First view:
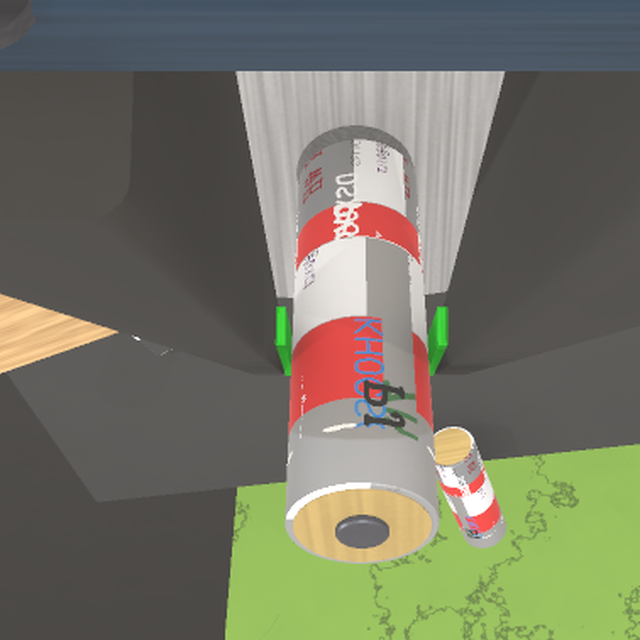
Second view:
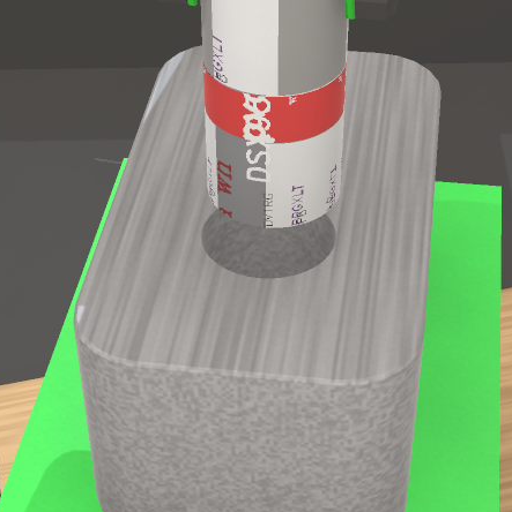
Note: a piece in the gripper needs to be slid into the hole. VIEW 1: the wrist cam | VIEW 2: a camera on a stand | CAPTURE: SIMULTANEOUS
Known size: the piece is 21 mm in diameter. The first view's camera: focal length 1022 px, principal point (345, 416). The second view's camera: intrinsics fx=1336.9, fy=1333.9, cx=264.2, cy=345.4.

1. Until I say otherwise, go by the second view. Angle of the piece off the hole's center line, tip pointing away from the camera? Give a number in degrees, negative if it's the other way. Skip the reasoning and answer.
1
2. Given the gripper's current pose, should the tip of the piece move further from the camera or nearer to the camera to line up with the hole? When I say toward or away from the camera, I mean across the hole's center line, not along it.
Nearer
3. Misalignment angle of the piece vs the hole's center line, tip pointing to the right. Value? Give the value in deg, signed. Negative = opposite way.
0
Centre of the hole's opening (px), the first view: (355, 174)
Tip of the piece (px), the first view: (357, 186)
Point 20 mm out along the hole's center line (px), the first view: (355, 249)
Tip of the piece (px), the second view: (274, 188)
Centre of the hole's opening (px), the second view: (268, 235)
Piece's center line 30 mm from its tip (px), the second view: (275, 19)
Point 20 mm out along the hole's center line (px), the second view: (268, 130)
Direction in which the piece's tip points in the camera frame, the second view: [0.00, 0.72, 0.69]
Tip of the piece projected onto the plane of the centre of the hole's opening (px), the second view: (274, 223)
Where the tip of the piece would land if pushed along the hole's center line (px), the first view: (357, 161)
